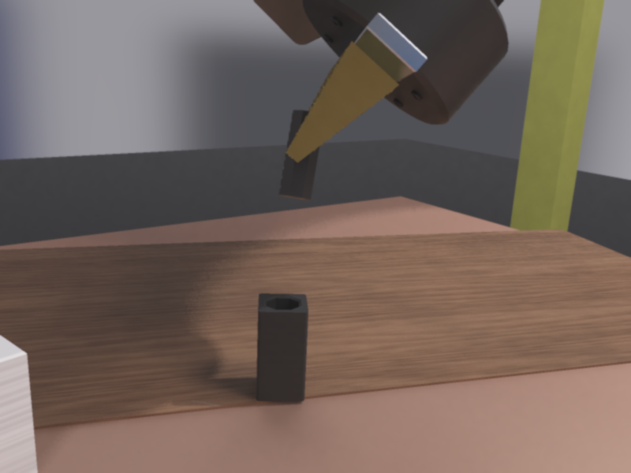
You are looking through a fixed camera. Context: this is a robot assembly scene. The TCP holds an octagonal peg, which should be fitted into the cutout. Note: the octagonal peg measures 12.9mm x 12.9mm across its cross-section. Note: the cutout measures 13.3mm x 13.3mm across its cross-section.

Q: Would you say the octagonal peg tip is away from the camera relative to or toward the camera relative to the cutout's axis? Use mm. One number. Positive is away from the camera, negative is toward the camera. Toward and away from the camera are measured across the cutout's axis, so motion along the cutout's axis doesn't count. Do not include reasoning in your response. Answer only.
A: 15
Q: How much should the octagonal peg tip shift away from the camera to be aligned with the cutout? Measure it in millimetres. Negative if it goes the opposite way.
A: -15
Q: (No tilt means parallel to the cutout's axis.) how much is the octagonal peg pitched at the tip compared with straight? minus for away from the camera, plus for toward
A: +16°
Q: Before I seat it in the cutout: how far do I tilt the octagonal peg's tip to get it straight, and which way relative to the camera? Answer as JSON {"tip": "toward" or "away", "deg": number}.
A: {"tip": "away", "deg": 16}
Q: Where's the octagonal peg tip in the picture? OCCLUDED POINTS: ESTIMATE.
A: [294, 197]
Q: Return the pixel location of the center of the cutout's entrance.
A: [282, 302]
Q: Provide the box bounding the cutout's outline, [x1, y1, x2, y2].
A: [266, 296, 299, 309]
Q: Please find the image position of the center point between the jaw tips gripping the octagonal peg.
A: [290, 157]
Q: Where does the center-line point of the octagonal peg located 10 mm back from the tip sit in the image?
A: [298, 173]
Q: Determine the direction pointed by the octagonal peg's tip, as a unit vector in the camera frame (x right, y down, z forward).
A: [-0.17, 0.99, 0.00]
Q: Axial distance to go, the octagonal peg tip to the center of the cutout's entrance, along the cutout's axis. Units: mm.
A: 40 mm
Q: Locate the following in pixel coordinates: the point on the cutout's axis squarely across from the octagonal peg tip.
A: [286, 205]
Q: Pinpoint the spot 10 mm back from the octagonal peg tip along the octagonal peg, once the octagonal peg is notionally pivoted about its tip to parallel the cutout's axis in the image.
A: [295, 173]
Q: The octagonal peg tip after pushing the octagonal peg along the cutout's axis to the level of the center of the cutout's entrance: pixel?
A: [291, 289]
